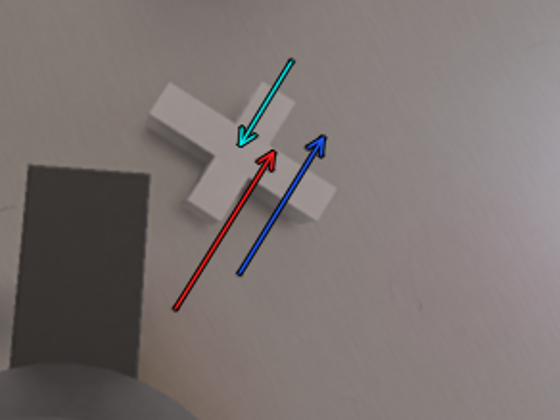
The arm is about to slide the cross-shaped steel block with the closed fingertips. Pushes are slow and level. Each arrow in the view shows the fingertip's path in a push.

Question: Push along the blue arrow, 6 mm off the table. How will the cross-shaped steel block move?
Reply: It slides, and turns counterclockwise by about 55° (seen from above).
